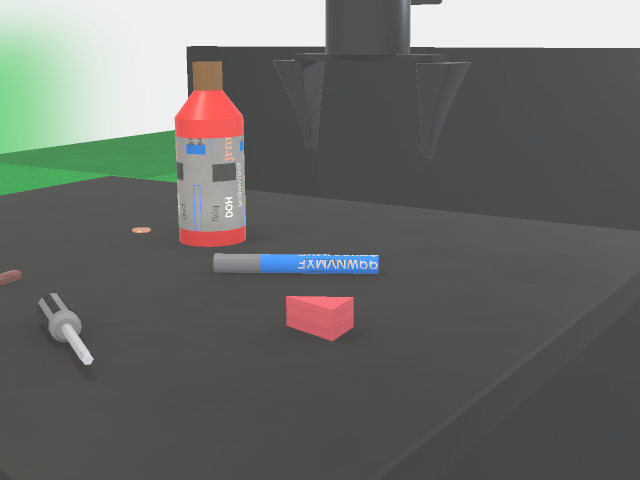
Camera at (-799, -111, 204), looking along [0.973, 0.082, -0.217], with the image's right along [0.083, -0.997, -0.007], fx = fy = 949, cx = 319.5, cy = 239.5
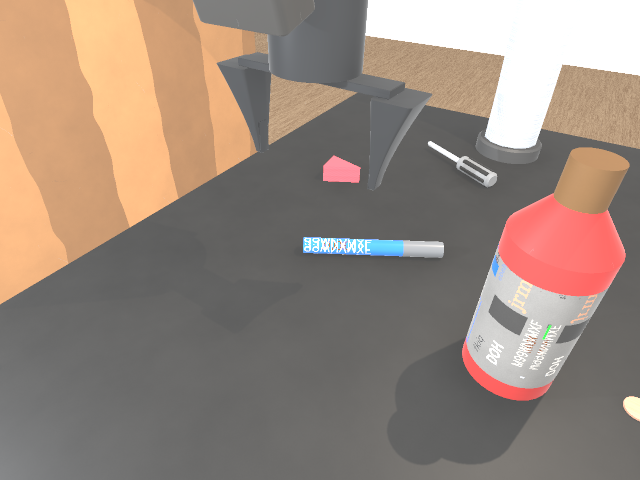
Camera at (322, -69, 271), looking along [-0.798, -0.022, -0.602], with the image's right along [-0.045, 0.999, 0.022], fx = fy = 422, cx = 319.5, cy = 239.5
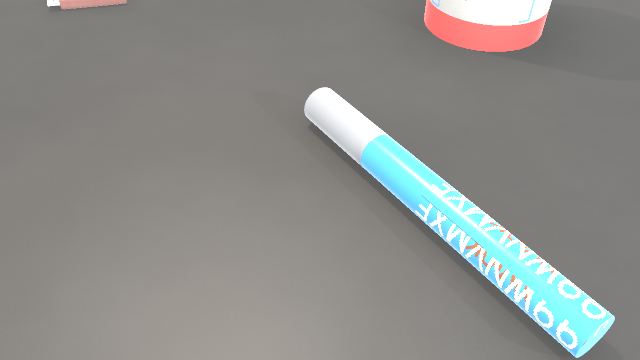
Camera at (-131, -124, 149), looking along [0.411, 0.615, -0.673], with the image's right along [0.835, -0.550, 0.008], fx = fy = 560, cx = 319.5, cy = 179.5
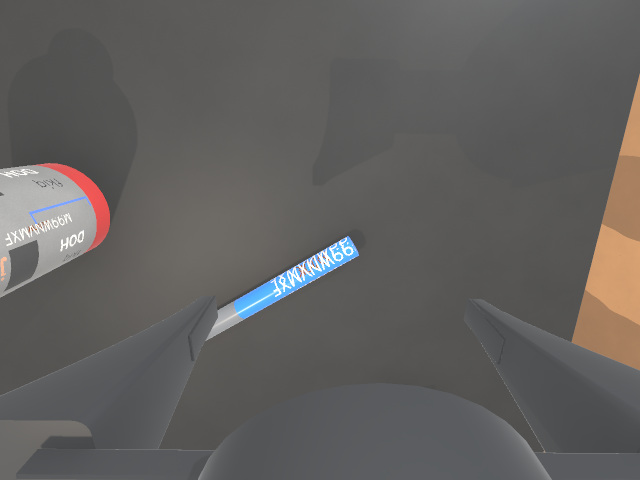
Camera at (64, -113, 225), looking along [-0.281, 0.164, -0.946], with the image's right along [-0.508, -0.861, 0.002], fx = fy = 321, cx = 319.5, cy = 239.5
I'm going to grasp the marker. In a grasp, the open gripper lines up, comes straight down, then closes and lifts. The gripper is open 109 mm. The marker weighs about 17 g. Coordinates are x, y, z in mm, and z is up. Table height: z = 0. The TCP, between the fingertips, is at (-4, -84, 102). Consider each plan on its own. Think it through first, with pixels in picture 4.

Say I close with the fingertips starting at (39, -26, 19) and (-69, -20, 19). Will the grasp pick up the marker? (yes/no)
Open fingertips: (226, 232) and (303, 352)
Their height above the table: 19 mm
Way in: clear.
Between the pads: nothing. They close 3 mm short of it.
Answer: no

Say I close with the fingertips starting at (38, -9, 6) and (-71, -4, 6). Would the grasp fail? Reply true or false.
Open fingertips: (213, 240) and (288, 351)
Their height above the table: 6 mm
Way in: clear.
The fingers overlap it by 10 mm from their tips.
Width at the pads: 15 mm
Once gripped, the pads press on it head-on.
Weight: about 17 g
Center of mass: (272, 291), 18 mm horizontally from the middle of where it's gripped
The pads can hold that.
Answer: false

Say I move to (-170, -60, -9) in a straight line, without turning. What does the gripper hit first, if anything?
Path of the gripper's tip: (341, 307) to (398, 392)
Height above the table: 102 mm to -9 mm
After 185 mm, a finger hits the table at (459, 384).
Answer: The table
